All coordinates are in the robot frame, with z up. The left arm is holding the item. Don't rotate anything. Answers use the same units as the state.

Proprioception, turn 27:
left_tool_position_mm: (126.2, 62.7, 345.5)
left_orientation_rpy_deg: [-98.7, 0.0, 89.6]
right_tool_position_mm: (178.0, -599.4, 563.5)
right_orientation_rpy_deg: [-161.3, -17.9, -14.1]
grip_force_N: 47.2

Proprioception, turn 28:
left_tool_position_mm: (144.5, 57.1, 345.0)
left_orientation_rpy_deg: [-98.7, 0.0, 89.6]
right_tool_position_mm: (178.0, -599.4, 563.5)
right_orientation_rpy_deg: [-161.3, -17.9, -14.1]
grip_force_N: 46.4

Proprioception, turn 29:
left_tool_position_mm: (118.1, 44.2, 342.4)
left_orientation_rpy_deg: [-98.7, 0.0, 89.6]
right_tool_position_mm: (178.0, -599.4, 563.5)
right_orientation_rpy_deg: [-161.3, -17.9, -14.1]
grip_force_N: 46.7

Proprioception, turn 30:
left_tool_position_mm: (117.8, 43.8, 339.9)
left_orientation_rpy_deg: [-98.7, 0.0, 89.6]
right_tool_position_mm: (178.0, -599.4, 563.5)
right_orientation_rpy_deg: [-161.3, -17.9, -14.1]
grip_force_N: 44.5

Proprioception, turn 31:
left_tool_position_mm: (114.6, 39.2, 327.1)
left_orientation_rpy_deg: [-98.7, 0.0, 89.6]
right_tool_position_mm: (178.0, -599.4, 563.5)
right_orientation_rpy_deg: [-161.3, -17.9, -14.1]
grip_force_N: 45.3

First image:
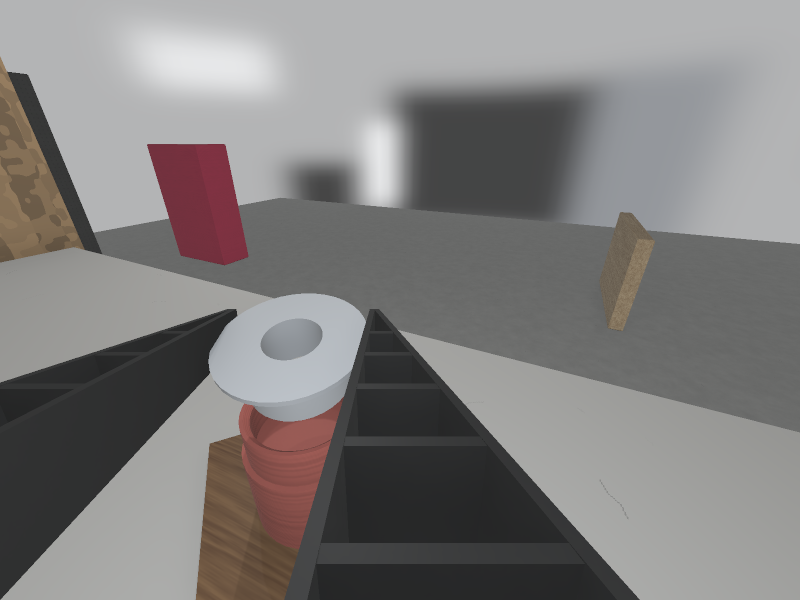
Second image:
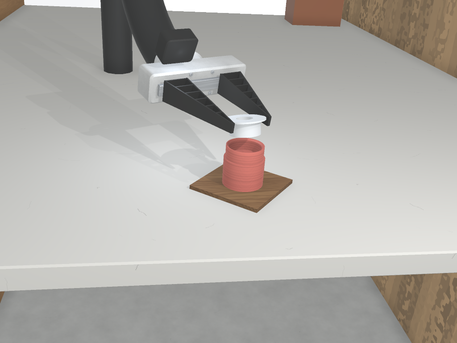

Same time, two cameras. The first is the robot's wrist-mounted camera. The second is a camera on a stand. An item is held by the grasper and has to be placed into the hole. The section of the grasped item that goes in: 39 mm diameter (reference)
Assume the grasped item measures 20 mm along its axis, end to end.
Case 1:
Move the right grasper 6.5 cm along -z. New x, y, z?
(178.0, -599.4, 498.5)
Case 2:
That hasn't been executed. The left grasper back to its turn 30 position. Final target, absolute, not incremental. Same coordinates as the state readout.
(117.8, 43.8, 339.9)
